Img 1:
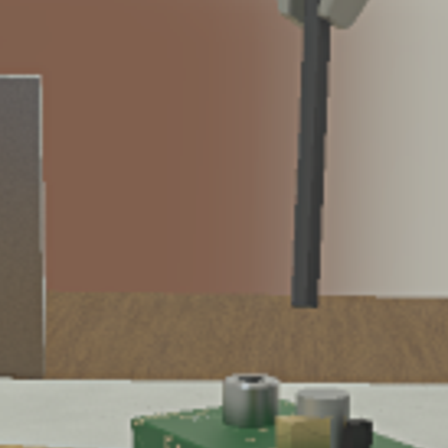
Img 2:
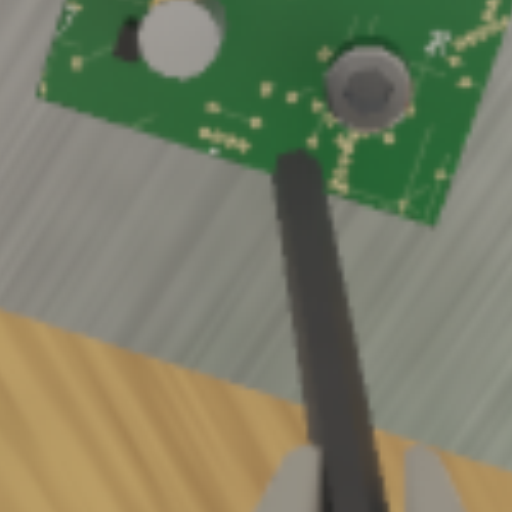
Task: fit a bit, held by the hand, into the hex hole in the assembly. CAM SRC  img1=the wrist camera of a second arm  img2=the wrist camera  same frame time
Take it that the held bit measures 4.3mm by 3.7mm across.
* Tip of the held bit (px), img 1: [304, 307]
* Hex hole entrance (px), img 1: [250, 379]
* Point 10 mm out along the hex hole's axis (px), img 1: [251, 309]
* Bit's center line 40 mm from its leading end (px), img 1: [317, 24]
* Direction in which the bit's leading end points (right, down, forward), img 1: [-0.04, 1.00, -0.03]
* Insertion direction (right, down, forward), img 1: [-0.02, 0.98, 0.22]
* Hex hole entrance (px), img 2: [368, 91]
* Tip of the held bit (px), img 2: [295, 168]
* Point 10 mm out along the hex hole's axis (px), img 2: [366, 118]
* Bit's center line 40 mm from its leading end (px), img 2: [346, 465]
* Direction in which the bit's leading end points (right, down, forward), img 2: [-0.14, -0.36, 0.92]
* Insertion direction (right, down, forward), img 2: [-0.01, -0.15, 0.99]
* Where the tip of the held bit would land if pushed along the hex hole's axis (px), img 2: [302, 137]
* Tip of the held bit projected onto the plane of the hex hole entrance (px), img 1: [303, 380]
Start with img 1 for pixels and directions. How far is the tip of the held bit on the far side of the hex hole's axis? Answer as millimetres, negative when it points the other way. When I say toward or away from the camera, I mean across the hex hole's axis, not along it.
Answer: -0.5
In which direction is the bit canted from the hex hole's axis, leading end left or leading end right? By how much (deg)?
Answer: Left, 2 degrees
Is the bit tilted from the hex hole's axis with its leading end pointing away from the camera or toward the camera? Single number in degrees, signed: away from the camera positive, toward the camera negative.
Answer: -14
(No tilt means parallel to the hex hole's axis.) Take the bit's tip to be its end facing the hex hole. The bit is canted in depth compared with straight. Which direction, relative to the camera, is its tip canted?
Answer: Toward the camera
